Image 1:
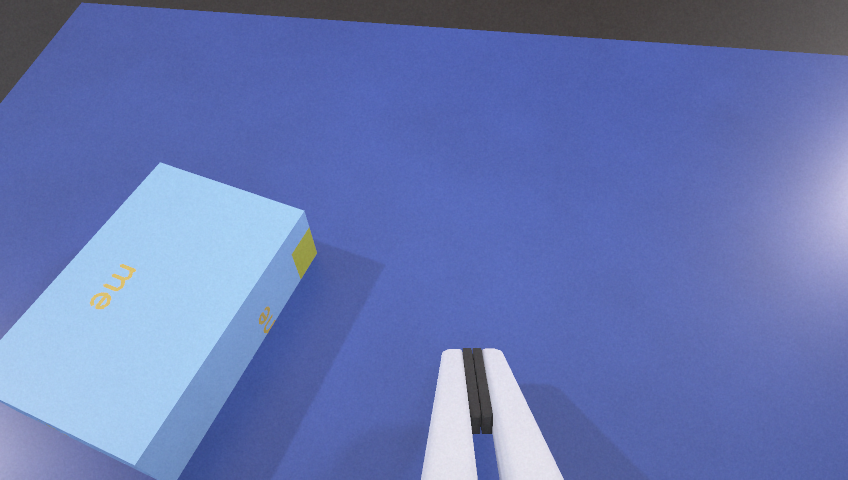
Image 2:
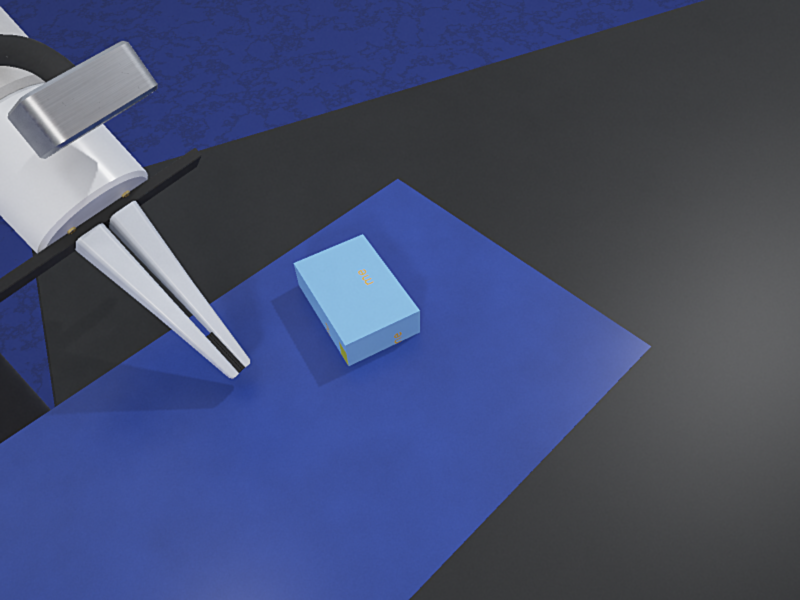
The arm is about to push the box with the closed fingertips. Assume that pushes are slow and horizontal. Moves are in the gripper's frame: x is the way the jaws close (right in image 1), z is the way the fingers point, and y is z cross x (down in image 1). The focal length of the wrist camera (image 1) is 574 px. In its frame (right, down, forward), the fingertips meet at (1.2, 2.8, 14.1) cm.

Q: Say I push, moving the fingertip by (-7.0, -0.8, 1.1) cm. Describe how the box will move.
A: It slides along with almost no turn.
